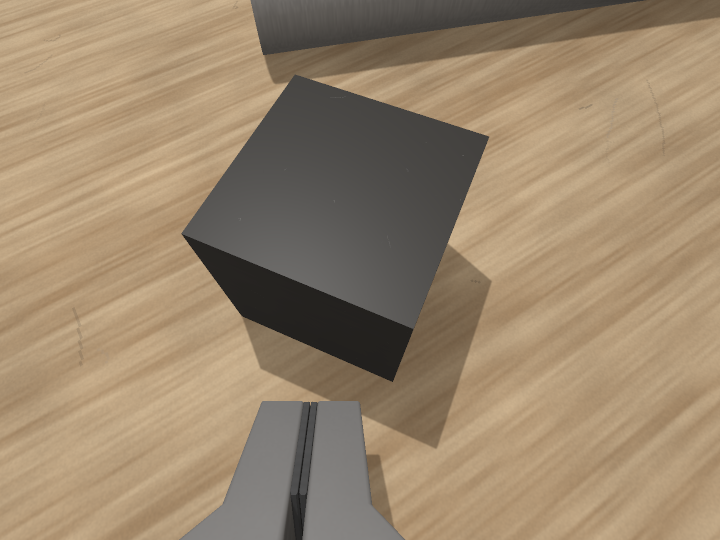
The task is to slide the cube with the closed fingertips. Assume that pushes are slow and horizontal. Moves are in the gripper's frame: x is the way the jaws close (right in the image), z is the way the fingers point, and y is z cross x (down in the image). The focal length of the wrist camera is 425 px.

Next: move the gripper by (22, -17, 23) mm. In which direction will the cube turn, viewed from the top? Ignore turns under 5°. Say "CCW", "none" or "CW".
CCW
